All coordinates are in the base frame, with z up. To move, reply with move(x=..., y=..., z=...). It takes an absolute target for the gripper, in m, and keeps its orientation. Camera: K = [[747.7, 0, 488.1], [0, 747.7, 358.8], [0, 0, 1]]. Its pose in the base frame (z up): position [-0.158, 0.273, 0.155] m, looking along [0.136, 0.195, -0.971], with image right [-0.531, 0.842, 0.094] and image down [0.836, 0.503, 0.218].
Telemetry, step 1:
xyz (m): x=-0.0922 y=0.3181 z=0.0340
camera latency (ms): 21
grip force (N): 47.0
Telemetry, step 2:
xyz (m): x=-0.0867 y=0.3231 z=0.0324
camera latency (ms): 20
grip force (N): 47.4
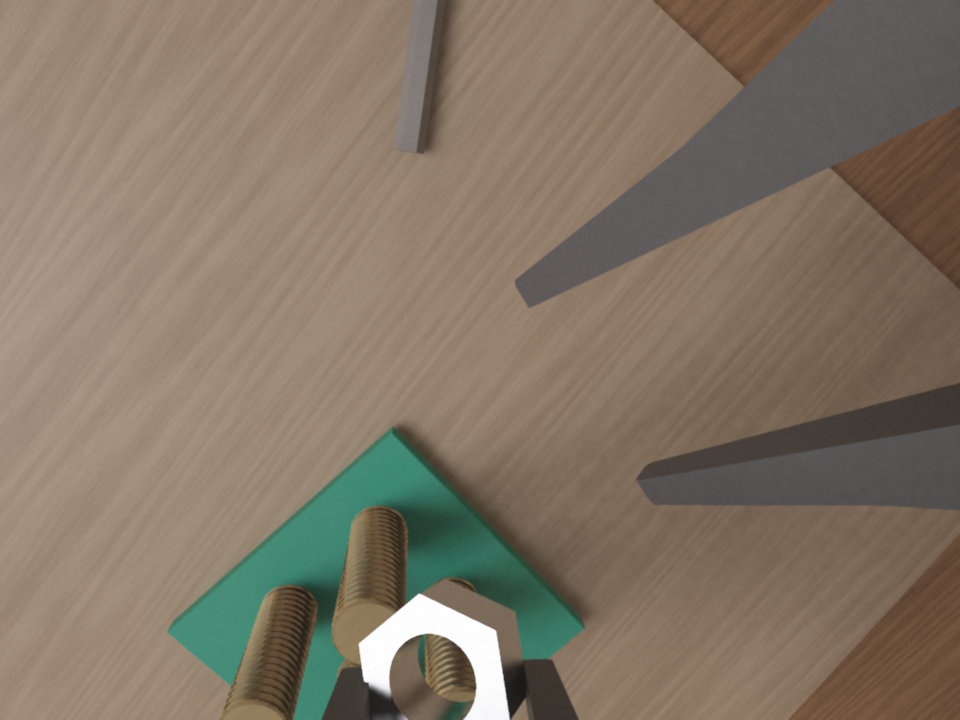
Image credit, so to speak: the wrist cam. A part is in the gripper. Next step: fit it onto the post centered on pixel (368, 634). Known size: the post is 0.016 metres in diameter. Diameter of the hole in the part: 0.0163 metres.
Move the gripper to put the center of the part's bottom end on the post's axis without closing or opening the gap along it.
move(x=-0.0725, y=0.3107, z=0.0324)

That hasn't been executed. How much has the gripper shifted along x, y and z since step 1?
x=0.0055 y=0.0050 z=-0.0016

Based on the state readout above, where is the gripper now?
x=-0.0867 y=0.3231 z=0.0324
